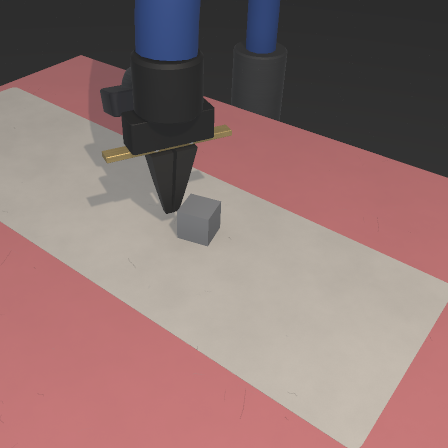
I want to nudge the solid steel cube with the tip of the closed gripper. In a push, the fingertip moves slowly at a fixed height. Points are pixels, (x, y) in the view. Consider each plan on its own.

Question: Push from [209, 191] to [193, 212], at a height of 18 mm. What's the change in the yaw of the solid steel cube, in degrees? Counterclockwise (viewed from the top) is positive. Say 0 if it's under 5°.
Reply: 37

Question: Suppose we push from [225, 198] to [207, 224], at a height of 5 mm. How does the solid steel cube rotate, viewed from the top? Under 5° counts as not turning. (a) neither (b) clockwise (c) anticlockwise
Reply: b

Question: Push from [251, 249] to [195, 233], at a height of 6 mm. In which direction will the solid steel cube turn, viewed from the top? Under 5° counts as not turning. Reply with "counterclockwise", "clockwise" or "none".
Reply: clockwise

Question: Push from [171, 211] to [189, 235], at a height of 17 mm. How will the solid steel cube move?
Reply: It slides, and turns counterclockwise by about 45° (seen from above).

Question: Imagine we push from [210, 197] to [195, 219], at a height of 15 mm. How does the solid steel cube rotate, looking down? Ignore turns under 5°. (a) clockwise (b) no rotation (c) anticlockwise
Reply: c

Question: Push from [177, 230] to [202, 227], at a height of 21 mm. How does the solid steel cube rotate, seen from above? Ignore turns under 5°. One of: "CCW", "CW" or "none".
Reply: CCW

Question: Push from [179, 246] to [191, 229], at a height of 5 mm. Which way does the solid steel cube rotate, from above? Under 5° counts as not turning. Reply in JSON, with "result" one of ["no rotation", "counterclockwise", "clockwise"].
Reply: {"result": "clockwise"}

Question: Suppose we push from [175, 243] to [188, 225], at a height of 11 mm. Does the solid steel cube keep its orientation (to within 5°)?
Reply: No.
